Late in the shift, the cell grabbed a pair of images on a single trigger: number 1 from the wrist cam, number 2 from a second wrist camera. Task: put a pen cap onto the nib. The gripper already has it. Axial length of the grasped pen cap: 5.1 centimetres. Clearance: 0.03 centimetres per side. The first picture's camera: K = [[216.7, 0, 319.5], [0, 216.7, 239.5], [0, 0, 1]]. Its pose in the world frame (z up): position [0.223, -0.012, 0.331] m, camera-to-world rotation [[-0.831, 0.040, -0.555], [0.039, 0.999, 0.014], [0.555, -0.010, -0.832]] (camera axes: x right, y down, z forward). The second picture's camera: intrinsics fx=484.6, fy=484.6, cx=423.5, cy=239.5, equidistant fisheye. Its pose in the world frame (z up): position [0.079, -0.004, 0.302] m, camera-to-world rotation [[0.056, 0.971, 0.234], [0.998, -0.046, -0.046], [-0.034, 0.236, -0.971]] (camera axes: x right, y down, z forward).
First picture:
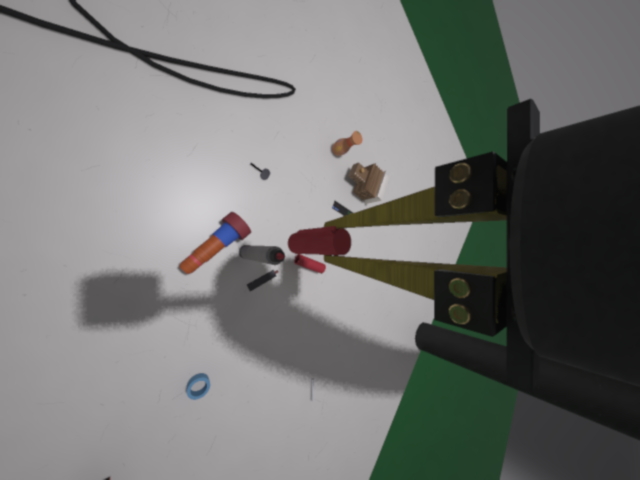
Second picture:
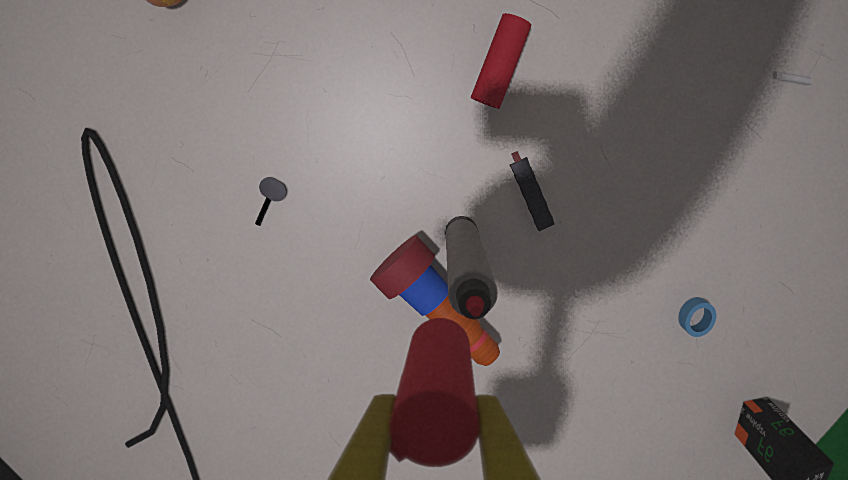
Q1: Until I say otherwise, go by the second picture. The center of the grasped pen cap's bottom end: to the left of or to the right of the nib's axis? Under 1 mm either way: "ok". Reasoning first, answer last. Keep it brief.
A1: Leading end at x=440, y=345, nib at x=476, y=311
Gap along the axis ≈ 27.2 mm
Pushed straight on, it lands at x=440, y=311
Its miss has a component of 35.7 px to the left
Scale that way ≈ 2.91 px/mm
Offset = 35.7 / 2.91 = 12.3 mm
Final answer: Left

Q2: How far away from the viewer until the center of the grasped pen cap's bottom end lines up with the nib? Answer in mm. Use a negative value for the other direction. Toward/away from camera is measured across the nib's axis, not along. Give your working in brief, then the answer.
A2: The second picture: leading end at x=440, y=345, nib at x=476, y=311
The first picture: leading end at x=296, y=243, nib at x=282, y=256
Let g be the gap along the axis, d the offset away from the second picture's camera, and s the offset to the right in the second picture
s ≈ -12.3 mm
In the second picture it looks 8.1 mm out along the axis: 0.38 g + 0.92 d + 0.09 s = 8.1
In the first picture it looks 9.5 mm out along the axis: 0.41 g - 0.88 d + 0.23 s = 9.5
Solving: g = 27.3 mm, d = -1.3 mm
Final answer: 1.3

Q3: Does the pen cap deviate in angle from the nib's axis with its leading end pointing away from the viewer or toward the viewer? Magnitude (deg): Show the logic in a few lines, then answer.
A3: Leading end at x=440, y=345
50 mm back along its center line: x=434, y=427
If it were straight, that would be at x=439, y=453
The difference has a component of 25.3 px toward the viewer
At about 3.94 px/mm, that's 25.3 / 3.94 = 6.4 mm
Its rear end leans asin(6.4 / 50) = 7° that way, so its leading end points away from the viewer
Final answer: Away, 7 degrees

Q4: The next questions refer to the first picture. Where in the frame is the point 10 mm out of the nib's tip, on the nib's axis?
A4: x=287, y=257

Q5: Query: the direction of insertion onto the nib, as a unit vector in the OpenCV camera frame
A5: [-0.56, 0.01, 0.83]

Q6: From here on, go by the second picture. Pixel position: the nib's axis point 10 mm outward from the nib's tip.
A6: x=478, y=322

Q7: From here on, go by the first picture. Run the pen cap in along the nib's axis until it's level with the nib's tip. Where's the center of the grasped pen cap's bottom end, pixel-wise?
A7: x=282, y=243

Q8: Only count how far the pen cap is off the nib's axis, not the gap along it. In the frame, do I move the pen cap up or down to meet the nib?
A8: down

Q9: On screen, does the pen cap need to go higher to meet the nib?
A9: No
